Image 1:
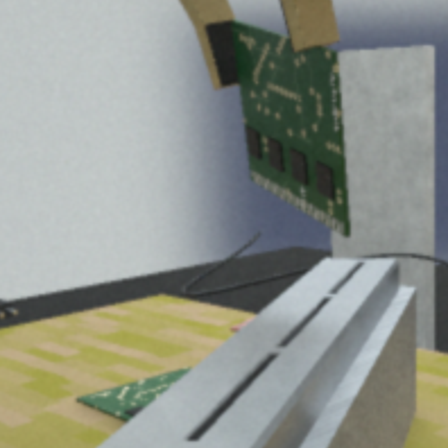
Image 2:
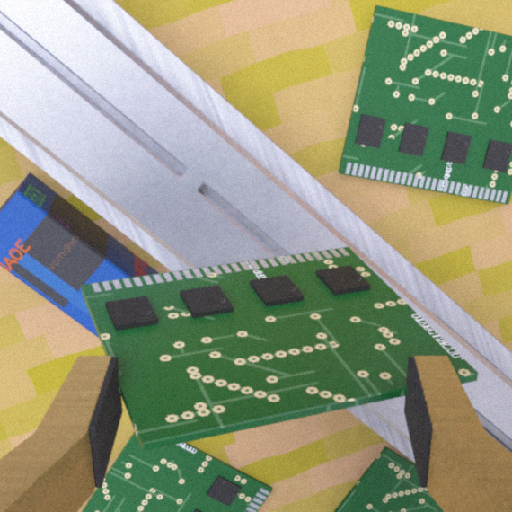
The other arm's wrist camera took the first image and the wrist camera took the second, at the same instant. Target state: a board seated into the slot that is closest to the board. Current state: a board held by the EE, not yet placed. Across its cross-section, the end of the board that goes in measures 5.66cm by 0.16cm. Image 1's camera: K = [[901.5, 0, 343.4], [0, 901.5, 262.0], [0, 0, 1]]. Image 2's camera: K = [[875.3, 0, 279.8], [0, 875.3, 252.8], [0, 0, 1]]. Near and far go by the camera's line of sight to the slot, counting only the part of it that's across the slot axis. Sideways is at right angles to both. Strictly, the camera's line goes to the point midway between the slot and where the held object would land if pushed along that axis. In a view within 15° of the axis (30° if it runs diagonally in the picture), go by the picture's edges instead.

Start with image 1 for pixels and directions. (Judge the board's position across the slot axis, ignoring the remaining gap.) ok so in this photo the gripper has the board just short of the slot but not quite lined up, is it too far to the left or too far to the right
too far to the left
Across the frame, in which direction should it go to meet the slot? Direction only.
right
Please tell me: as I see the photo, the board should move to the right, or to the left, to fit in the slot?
To the right
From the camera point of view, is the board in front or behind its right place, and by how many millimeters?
Behind, 21 mm
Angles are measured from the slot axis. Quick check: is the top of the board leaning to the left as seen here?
Yes.
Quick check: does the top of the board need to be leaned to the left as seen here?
No.
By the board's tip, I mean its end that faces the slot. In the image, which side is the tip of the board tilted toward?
Right
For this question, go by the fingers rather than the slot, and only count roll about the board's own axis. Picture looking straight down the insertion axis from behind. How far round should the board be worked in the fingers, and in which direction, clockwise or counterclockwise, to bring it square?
2° counterclockwise
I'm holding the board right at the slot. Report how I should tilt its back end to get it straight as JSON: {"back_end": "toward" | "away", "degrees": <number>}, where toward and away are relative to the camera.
{"back_end": "away", "degrees": 16}
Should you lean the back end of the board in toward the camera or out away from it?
away
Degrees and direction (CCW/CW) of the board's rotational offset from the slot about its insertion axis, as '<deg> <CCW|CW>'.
43 CCW
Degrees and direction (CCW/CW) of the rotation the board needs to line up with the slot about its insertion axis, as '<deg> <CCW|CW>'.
43 CW
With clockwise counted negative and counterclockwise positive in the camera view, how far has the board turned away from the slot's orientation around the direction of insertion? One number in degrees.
+43°
